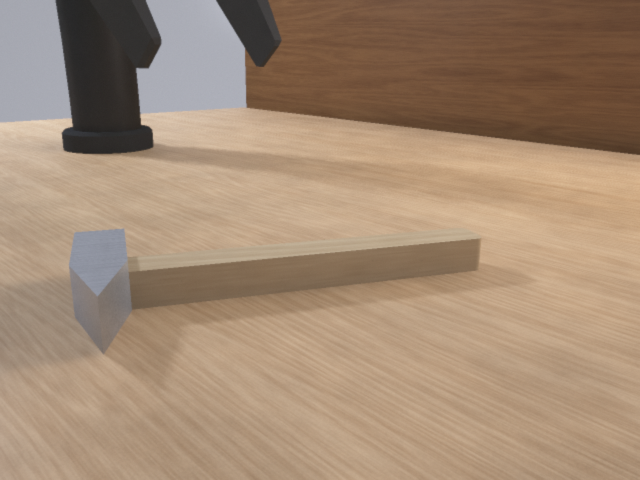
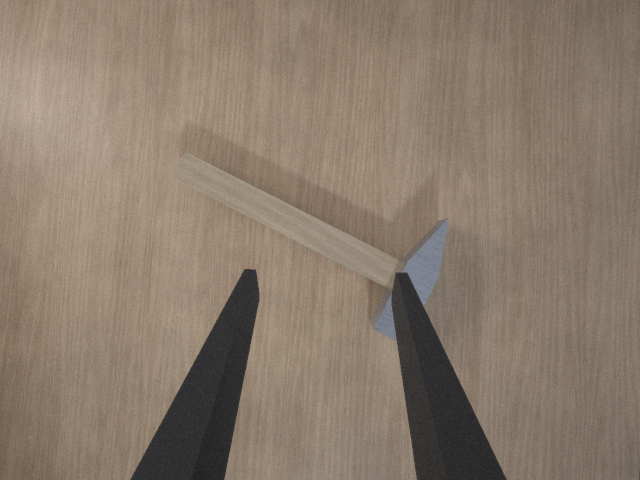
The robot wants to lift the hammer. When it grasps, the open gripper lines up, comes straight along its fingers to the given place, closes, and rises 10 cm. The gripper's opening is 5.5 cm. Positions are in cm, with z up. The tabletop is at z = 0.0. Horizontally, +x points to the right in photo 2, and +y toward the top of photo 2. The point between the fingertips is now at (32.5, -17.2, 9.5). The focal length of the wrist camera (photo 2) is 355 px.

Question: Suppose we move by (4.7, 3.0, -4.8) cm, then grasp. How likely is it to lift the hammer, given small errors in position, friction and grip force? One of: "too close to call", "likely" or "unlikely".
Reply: unlikely

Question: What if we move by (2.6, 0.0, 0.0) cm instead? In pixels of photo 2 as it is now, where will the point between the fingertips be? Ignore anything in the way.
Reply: (388, 283)

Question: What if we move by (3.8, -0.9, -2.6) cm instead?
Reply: (405, 297)
